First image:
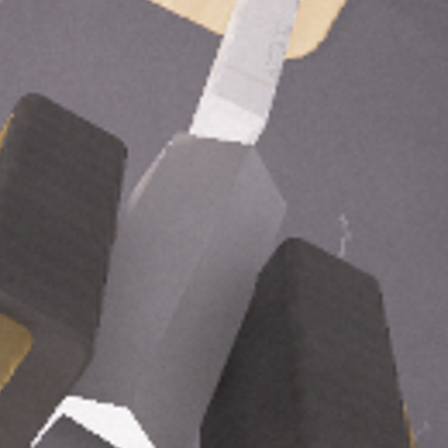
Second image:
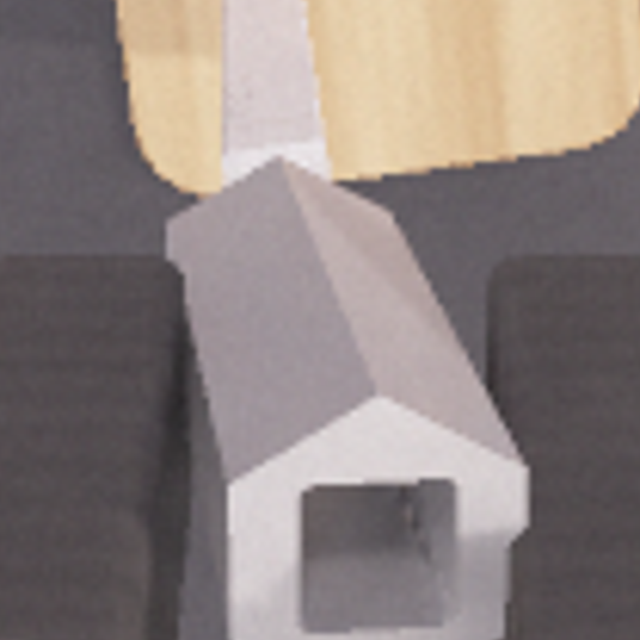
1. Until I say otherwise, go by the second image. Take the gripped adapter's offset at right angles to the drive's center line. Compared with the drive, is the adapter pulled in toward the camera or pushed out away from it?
Pushed out

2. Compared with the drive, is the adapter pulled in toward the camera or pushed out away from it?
Pushed out

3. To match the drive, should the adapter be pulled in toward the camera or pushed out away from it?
Pulled in

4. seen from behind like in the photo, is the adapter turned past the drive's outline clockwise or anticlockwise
clockwise

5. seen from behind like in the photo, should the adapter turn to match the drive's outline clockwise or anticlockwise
anticlockwise

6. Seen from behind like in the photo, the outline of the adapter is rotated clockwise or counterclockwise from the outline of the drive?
clockwise

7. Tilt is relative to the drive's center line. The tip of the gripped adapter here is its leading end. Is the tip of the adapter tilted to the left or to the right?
The tip is tilted to the left.

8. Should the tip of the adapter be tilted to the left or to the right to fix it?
The tip should be tilted to the right.
